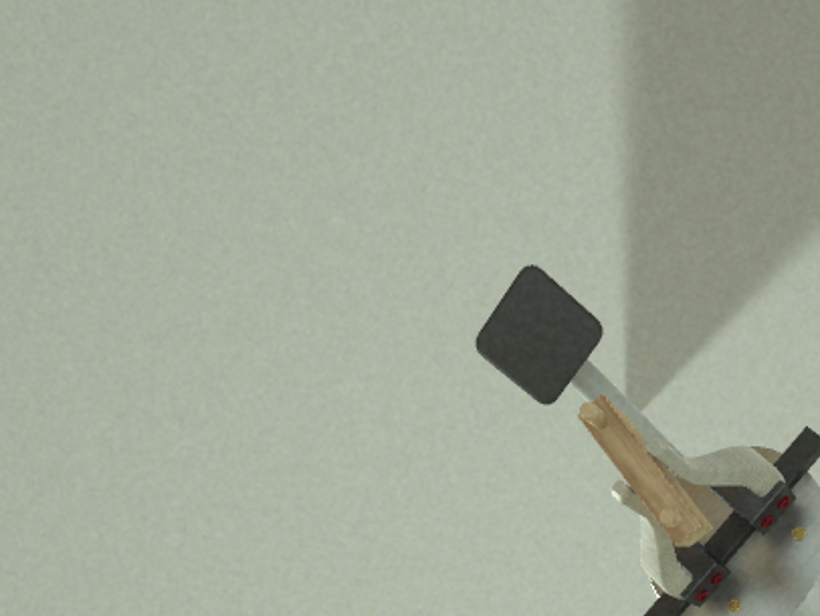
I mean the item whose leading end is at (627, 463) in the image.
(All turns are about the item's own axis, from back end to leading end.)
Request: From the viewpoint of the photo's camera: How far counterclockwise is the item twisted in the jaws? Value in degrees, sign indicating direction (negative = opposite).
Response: -11.4
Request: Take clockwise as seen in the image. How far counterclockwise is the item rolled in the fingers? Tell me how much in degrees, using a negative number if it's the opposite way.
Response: -11.4
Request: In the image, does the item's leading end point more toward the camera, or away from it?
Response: Toward
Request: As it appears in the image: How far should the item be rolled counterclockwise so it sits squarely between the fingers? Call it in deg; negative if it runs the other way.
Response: 11.4
